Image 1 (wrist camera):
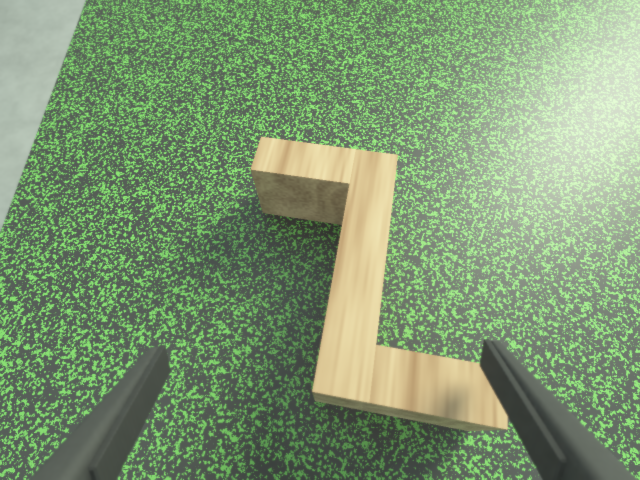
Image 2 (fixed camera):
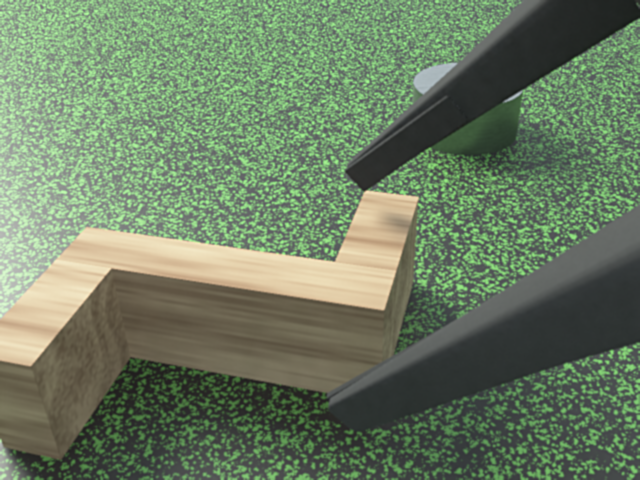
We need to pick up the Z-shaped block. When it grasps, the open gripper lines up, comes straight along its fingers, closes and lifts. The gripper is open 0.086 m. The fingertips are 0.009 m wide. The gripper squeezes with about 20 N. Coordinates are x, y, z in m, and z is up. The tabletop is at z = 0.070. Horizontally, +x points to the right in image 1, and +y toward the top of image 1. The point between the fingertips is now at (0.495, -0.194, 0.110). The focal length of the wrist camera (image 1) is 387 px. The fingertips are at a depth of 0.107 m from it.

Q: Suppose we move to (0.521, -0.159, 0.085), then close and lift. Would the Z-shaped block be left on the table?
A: No

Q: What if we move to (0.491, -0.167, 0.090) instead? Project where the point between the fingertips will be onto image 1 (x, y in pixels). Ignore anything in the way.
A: (311, 286)
